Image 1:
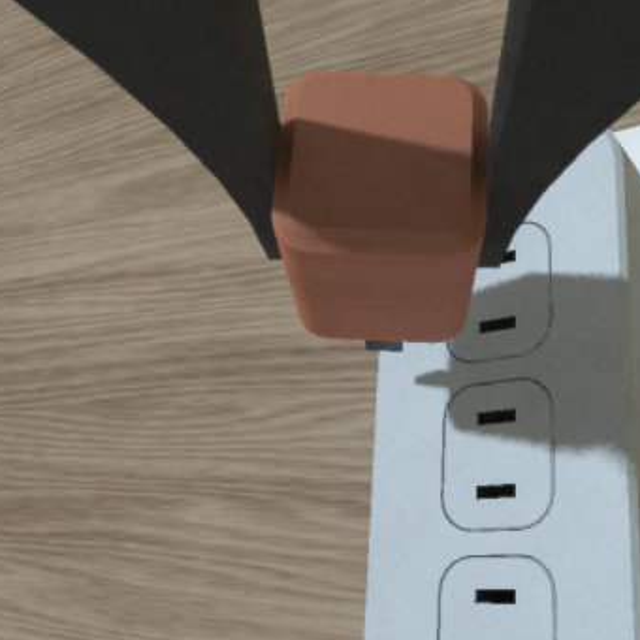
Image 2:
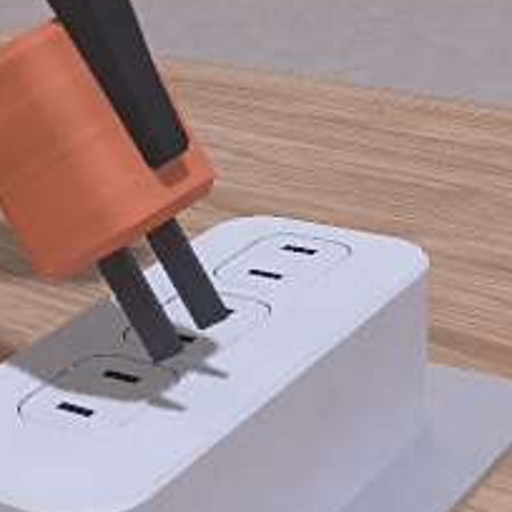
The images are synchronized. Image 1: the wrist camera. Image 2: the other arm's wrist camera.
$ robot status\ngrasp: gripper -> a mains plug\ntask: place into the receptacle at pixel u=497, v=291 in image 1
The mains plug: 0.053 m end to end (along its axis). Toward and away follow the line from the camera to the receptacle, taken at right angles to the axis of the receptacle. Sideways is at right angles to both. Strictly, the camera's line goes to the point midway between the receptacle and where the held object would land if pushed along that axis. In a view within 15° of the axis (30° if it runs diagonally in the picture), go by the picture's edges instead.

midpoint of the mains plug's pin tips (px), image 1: [386, 313]
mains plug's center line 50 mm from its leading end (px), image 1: [382, 163]
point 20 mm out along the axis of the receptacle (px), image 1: [443, 248]
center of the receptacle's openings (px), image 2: [99, 392]
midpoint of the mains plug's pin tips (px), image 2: [193, 340]
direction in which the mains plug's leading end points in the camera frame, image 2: [0.50, 0.85, 0.17]
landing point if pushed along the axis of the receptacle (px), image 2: [197, 400]
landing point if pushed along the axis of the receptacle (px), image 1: [417, 333]
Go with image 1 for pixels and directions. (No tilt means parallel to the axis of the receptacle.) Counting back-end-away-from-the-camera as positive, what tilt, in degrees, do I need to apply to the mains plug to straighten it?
25.1 degrees
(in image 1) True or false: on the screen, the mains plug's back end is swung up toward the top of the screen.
True
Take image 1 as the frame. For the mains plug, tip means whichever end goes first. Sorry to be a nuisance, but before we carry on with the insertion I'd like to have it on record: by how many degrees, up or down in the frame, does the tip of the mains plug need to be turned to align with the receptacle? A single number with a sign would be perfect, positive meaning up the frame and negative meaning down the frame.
+19.9°
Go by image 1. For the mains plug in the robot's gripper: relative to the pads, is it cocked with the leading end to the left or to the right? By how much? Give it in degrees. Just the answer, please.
0.0°
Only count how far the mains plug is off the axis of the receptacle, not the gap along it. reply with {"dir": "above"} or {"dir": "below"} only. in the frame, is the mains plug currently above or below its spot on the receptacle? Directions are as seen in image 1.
{"dir": "below"}
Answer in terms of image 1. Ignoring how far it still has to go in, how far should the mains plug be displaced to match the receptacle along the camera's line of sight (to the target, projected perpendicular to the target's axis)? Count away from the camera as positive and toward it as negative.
-9.0 mm
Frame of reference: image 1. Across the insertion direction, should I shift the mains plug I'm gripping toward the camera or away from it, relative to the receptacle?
I should shift it toward the camera.
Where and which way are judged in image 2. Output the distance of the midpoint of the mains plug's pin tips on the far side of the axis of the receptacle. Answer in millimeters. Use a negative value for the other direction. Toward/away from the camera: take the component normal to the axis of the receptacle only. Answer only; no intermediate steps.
-5.7
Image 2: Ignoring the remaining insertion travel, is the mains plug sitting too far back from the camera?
No.
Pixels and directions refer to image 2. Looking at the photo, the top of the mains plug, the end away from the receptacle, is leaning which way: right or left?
left
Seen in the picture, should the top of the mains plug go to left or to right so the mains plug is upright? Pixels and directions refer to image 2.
right
